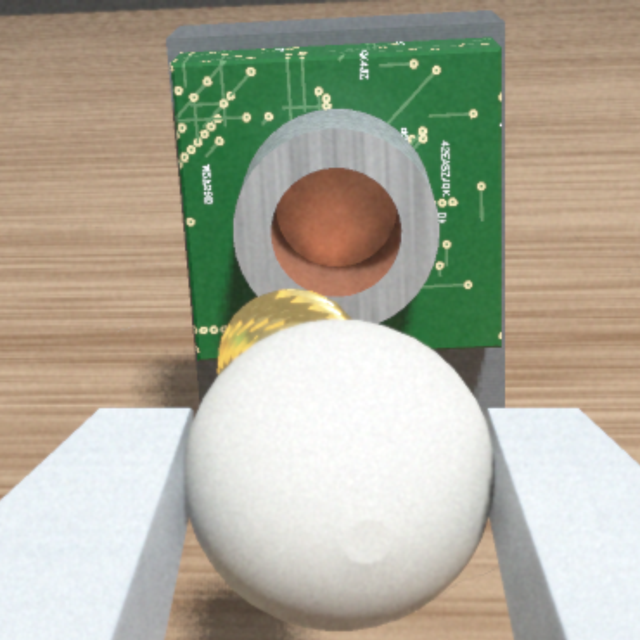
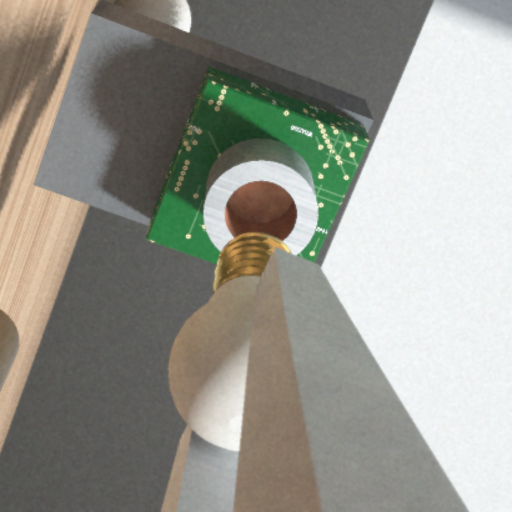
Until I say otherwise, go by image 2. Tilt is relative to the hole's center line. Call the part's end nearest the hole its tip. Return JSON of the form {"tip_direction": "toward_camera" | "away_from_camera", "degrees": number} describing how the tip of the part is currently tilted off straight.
{"tip_direction": "toward_camera", "degrees": 9}
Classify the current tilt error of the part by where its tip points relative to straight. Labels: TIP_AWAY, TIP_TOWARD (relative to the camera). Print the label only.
TIP_TOWARD
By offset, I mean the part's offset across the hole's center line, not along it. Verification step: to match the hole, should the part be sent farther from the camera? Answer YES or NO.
YES
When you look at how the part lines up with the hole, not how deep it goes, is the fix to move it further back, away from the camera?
Yes
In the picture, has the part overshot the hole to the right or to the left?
It has overshot to the left.
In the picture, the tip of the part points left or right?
right
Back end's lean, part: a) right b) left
b
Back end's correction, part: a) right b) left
a
